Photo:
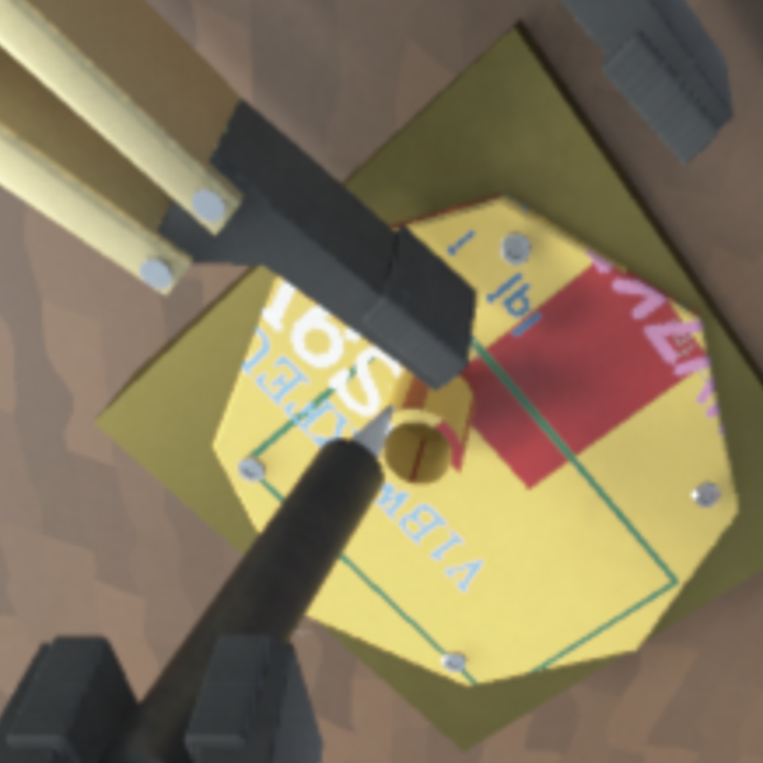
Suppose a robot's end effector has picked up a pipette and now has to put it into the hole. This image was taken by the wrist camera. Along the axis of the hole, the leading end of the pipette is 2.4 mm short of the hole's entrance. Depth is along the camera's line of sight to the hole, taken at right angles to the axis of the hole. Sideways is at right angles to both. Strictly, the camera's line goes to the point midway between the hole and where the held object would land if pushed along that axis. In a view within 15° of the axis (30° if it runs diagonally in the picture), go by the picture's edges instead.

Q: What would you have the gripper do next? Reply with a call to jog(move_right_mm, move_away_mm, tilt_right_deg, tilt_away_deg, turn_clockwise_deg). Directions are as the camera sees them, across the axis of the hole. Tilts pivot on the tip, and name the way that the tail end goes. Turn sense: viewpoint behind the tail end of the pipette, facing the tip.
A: jog(6.9, 7.8, 8, -9, 0)
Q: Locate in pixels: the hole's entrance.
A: (417, 453)
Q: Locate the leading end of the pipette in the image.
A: (390, 408)
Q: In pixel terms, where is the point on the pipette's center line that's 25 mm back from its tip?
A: (340, 485)
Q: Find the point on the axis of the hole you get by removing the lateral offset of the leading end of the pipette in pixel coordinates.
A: (415, 459)
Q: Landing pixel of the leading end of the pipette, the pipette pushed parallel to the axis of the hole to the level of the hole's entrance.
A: (392, 402)
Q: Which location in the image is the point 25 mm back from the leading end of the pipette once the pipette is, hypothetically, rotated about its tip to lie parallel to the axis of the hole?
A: (367, 473)
